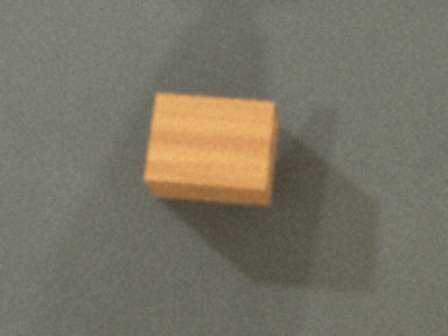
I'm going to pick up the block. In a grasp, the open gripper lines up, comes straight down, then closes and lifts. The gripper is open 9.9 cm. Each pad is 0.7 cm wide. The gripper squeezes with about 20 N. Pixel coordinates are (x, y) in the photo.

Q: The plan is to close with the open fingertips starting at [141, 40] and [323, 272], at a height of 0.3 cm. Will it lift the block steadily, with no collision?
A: Yes
